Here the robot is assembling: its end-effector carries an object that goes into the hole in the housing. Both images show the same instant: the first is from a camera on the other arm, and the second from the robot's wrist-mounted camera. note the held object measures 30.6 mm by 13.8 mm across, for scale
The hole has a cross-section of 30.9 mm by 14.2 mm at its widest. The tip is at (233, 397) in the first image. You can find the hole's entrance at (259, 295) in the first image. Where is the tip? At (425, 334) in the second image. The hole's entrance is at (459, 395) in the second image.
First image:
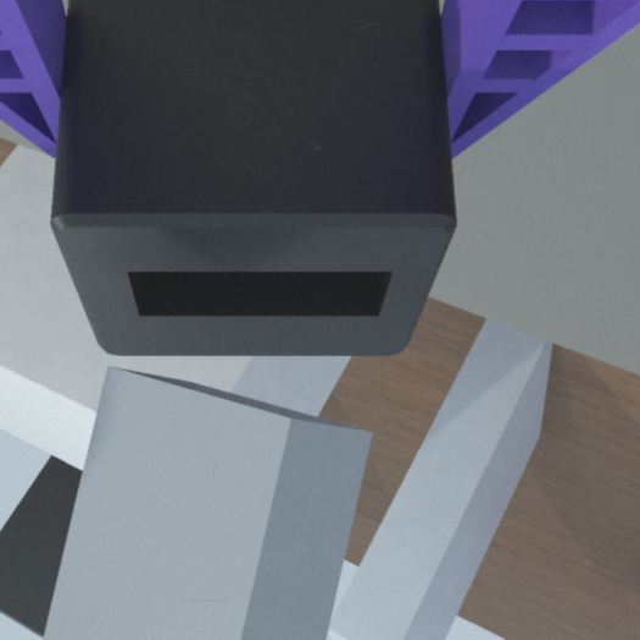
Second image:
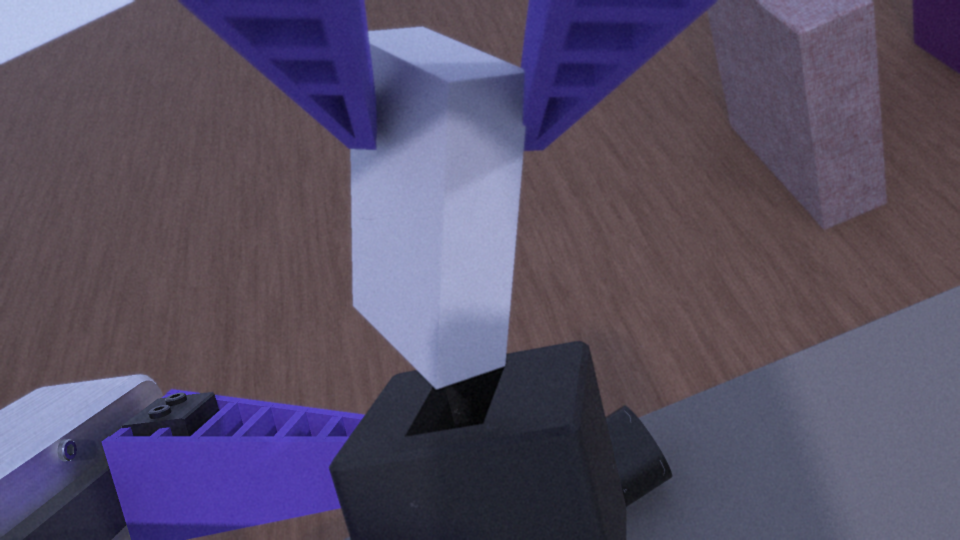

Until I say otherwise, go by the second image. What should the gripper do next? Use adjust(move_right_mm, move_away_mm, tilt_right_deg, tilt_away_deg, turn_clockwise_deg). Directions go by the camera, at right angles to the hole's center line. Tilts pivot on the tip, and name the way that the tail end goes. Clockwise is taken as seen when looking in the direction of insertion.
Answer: adjust(3.2, 2.2, -14, 19, 42)

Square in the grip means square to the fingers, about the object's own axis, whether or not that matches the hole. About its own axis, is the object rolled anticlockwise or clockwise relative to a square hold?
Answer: anticlockwise

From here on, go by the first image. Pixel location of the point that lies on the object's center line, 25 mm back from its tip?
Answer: (184, 611)

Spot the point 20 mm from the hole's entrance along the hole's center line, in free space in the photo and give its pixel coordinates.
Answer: (259, 455)

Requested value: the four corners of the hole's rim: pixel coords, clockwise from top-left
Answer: (127, 271), (392, 271), (378, 316), (139, 316)

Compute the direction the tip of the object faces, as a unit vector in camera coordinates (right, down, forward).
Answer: [0.23, -0.97, 0.04]

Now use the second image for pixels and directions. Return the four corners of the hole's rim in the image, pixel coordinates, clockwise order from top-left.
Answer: (440, 372), (507, 360), (483, 424), (404, 437)

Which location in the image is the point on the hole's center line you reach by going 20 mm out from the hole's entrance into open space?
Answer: (433, 294)

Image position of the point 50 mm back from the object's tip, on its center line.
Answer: (434, 58)

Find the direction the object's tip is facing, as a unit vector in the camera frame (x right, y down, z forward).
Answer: [-0.06, 0.88, 0.47]

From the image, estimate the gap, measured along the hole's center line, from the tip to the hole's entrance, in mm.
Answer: 14 mm

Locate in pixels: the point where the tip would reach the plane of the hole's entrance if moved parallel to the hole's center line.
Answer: (444, 404)

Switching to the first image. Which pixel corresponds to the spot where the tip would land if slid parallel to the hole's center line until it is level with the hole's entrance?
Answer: (234, 287)

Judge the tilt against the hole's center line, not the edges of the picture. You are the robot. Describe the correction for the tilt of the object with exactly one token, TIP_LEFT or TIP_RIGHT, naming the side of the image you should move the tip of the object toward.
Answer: TIP_LEFT

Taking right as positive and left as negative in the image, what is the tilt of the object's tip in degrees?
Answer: 13°

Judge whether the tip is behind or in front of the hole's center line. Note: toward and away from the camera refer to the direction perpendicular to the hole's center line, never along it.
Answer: in front

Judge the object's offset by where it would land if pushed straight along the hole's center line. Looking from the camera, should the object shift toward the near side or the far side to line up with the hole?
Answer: Far side
